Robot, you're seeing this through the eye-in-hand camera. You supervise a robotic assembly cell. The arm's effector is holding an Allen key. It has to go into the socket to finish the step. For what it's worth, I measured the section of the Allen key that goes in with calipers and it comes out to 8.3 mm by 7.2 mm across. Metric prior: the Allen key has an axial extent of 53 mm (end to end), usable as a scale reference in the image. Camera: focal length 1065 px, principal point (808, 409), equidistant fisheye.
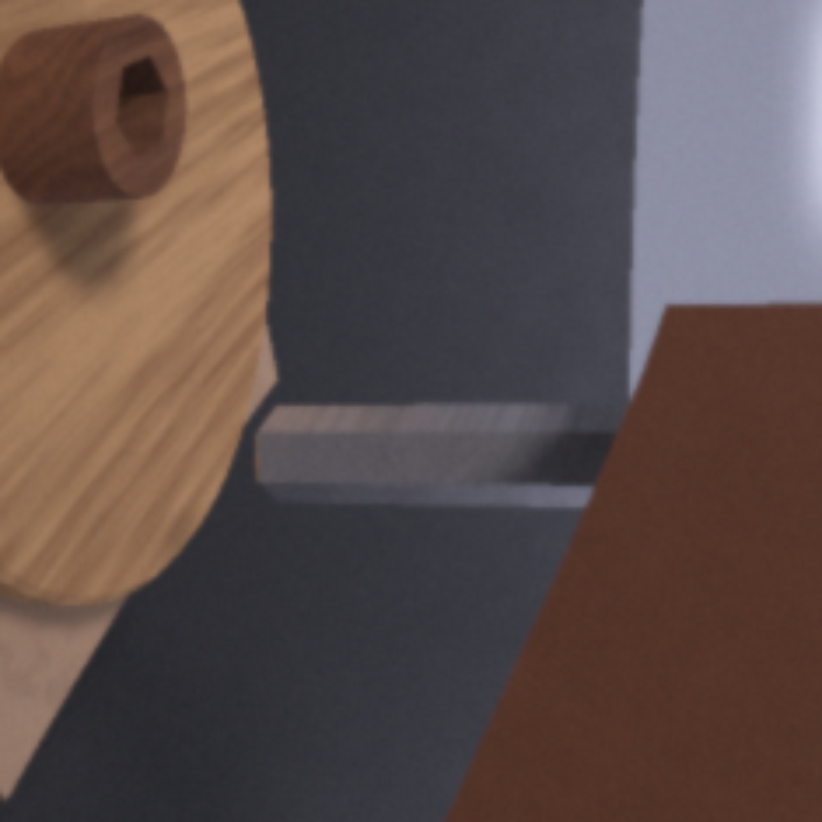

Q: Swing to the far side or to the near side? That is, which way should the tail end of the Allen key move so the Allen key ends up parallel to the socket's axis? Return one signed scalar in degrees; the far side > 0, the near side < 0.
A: 4
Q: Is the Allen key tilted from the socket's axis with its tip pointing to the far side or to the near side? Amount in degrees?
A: 4° to the far side
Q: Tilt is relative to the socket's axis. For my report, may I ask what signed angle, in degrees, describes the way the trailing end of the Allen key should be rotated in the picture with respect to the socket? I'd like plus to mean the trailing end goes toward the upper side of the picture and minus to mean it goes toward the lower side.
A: -2°
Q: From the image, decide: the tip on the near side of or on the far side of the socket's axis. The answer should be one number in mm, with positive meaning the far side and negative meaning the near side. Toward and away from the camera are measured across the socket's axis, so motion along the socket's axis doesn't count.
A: 7.4
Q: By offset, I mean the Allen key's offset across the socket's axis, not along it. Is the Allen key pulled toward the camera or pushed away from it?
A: pushed
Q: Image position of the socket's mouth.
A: (143, 106)
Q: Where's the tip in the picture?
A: (272, 454)
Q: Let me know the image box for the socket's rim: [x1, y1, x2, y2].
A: [116, 56, 167, 157]
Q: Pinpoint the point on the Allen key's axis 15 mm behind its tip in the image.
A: (430, 455)
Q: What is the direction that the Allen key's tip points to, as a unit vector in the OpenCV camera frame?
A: [-1.00, 0.01, 0.00]
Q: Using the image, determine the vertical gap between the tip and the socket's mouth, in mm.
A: 9.0
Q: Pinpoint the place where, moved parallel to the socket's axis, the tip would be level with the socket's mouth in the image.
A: (186, 451)
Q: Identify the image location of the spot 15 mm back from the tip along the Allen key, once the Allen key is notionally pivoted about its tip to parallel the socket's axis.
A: (433, 458)
